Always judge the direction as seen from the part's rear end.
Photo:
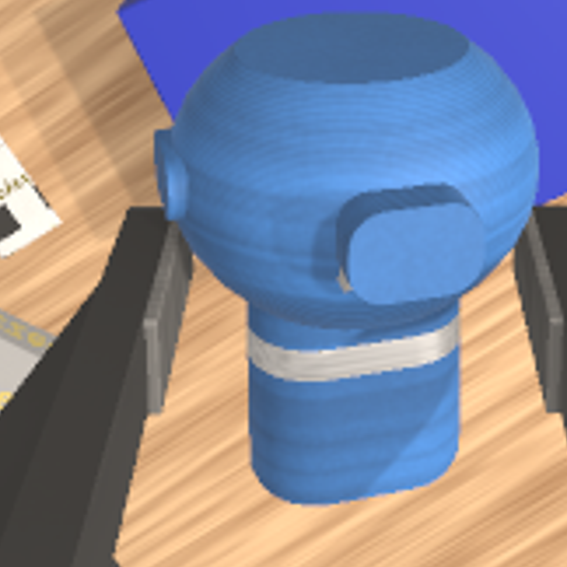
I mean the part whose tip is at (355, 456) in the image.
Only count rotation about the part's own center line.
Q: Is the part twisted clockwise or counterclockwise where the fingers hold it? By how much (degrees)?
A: Counterclockwise, 15 degrees
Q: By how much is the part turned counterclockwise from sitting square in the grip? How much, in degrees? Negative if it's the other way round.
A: 15
